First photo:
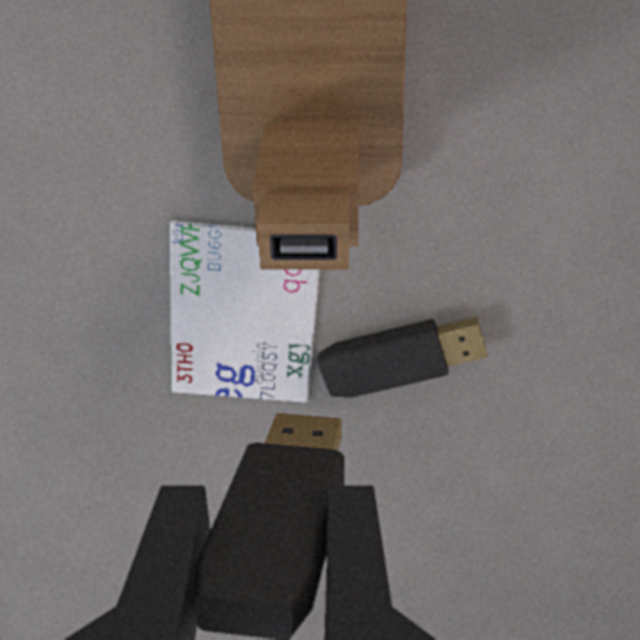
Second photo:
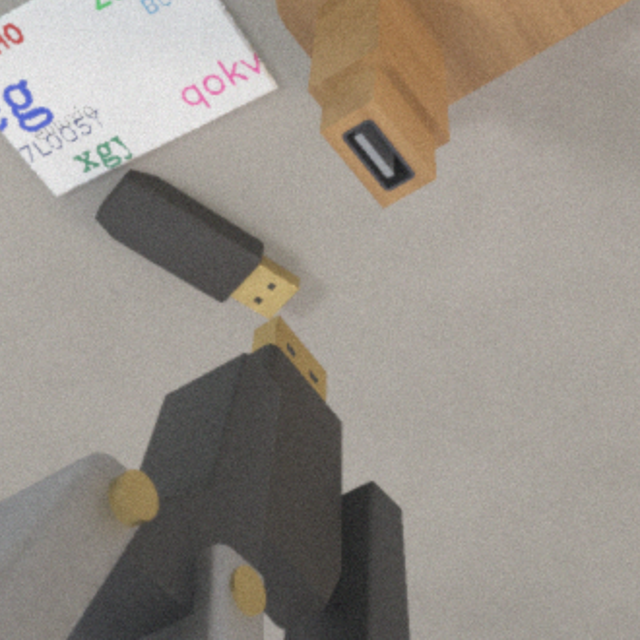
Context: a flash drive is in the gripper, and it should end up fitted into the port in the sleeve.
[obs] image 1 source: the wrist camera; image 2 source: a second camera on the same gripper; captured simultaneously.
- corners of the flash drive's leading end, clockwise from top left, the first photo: (276, 411), (341, 417), (341, 438), (276, 432)
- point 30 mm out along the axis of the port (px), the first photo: (295, 332)
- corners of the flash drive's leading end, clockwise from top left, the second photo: (253, 329), (278, 313), (328, 372), (303, 388)
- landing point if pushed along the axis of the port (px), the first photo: (316, 313)
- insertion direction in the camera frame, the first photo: [0.00, -0.54, 0.84]

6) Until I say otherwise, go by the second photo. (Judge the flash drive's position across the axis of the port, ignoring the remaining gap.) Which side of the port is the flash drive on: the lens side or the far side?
the far side
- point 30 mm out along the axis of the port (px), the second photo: (376, 266)
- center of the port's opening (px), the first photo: (303, 247)
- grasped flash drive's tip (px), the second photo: (291, 351)
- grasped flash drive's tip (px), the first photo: (309, 425)
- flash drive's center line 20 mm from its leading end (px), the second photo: (283, 431)
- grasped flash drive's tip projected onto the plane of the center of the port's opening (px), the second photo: (307, 210)
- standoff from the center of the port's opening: 35.8 mm
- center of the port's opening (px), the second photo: (378, 155)
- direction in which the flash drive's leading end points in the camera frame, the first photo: [0.14, -0.42, 0.90]

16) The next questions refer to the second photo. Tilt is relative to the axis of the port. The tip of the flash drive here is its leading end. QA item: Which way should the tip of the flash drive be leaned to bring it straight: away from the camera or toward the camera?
The tip should be leaned 11° toward the camera.

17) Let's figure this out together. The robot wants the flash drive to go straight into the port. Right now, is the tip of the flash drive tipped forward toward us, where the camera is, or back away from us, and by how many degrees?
Back away from us, 11 degrees.
